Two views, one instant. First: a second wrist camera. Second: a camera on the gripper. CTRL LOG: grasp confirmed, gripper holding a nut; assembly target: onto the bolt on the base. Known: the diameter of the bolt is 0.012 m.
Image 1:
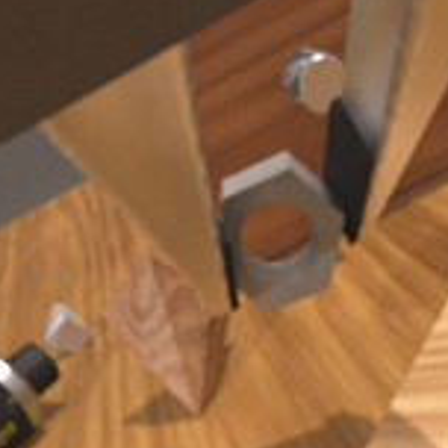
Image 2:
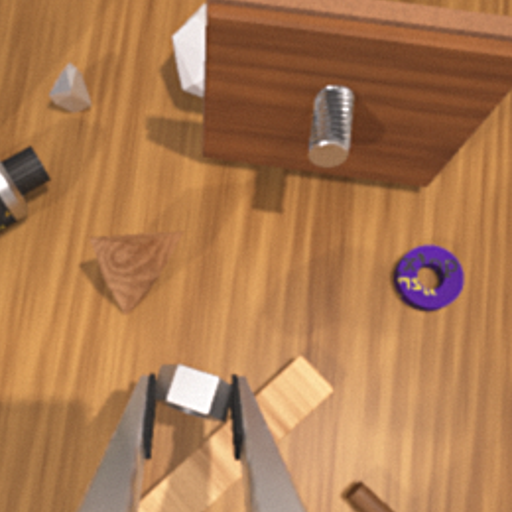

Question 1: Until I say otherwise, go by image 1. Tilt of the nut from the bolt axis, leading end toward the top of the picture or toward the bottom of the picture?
Up
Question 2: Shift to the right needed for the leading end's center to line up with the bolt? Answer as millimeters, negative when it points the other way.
26.1
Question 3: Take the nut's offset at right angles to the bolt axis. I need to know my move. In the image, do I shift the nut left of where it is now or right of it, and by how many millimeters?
Right of it, 26.1 mm
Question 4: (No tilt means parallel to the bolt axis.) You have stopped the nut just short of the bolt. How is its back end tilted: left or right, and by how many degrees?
Left, 9°
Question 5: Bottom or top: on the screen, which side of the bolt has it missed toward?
bottom
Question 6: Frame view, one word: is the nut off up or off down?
down
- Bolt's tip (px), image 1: (323, 84)
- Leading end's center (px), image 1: (276, 224)
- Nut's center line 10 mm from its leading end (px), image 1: (278, 245)
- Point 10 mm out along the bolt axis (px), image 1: (334, 89)
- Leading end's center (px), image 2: (198, 376)
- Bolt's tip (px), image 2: (328, 155)
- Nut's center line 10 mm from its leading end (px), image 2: (187, 410)
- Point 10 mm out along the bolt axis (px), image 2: (324, 186)
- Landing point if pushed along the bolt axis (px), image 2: (231, 146)
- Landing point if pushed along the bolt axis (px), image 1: (218, 149)
